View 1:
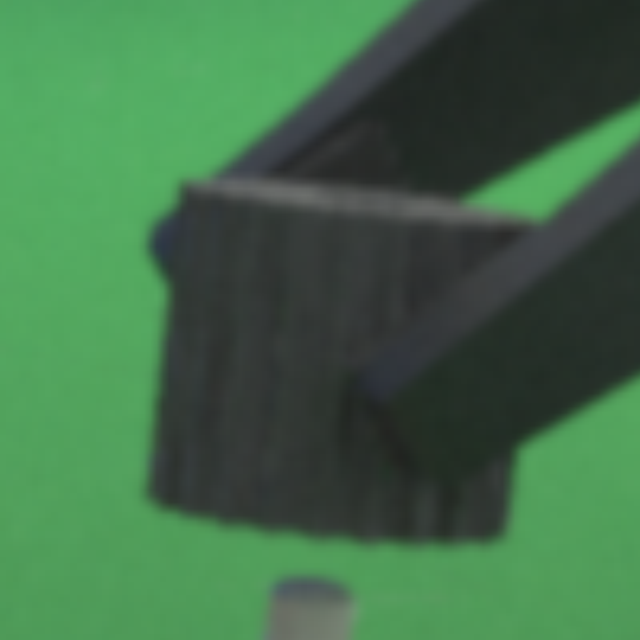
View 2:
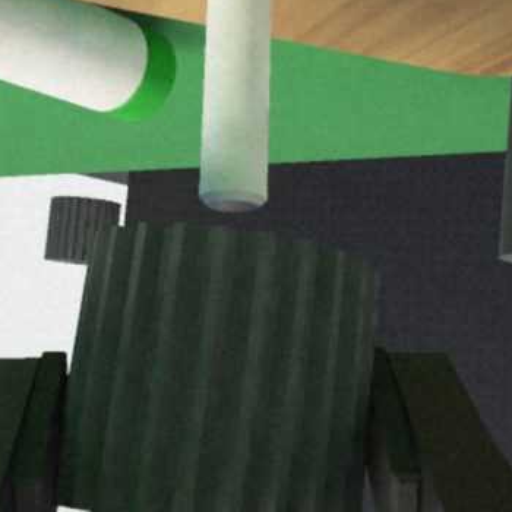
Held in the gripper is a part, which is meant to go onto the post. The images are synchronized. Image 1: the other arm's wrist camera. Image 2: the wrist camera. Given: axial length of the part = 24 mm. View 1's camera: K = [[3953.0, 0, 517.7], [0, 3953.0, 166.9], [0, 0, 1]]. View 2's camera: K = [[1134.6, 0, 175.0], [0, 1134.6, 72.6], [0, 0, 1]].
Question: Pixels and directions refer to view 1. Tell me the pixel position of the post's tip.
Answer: (314, 584)
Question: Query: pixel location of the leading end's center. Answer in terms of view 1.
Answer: (326, 515)
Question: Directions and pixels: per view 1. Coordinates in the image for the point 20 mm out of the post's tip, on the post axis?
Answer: (349, 323)
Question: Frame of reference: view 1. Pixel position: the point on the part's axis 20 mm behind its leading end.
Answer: (355, 250)
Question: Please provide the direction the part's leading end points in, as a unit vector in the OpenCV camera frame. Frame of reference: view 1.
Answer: [-0.11, 0.99, 0.05]
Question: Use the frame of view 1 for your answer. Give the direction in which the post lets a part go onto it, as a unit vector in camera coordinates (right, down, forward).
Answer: [-0.14, 0.98, 0.13]
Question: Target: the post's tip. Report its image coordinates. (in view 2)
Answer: (232, 206)
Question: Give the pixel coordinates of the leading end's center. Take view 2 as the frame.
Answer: (234, 261)
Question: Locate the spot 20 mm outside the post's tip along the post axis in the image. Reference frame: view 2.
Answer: (225, 421)
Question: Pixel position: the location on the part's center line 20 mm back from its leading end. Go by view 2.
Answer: (207, 482)
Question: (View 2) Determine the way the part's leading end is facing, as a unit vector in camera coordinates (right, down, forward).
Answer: [0.14, -0.93, 0.35]
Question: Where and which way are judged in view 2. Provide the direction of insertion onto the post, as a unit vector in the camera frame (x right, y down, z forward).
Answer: [0.05, -0.94, 0.34]
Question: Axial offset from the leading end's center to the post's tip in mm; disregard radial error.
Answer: 5.4 mm
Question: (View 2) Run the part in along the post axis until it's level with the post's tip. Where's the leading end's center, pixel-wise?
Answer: (235, 205)
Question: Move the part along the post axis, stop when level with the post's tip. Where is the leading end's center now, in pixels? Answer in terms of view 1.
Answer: (317, 585)
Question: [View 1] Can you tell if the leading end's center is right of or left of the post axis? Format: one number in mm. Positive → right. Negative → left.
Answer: +0.2
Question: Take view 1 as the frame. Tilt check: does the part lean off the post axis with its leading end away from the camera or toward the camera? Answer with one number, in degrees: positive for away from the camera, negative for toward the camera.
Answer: -5.2
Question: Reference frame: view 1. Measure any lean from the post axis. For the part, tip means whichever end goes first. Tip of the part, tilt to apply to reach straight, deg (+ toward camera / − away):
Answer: -5.2°
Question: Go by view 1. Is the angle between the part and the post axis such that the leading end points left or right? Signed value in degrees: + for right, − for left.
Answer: +1.3
